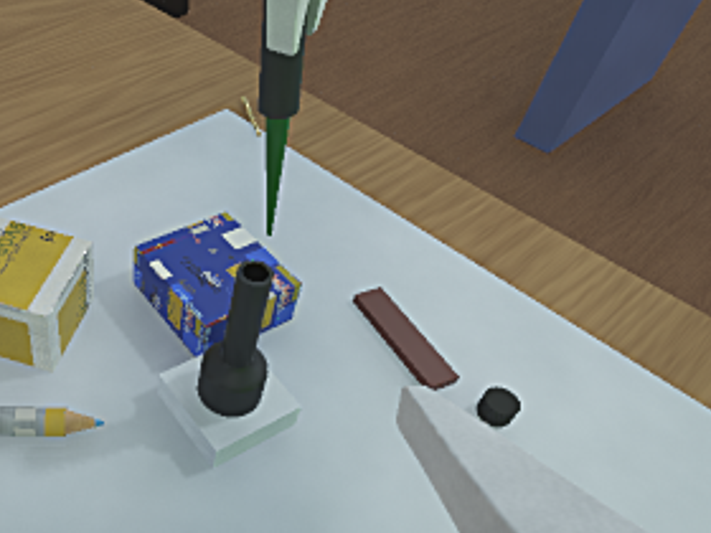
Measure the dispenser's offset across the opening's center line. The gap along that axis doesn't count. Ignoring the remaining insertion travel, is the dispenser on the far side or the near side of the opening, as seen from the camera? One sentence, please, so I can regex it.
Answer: It is on the far side.
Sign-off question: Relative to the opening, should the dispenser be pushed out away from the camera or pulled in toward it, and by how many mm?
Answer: In toward the camera, 10 mm
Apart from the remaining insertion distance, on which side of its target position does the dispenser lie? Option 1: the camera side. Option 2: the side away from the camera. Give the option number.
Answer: 2
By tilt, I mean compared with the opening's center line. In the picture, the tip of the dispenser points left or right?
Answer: right
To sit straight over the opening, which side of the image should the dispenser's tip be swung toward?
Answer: Left
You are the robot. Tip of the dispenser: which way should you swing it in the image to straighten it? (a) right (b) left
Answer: b
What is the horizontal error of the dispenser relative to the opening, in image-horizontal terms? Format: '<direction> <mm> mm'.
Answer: right 2 mm
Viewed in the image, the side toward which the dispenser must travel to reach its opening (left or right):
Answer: Left
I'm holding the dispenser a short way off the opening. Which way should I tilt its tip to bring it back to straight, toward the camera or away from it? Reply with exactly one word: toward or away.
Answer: away
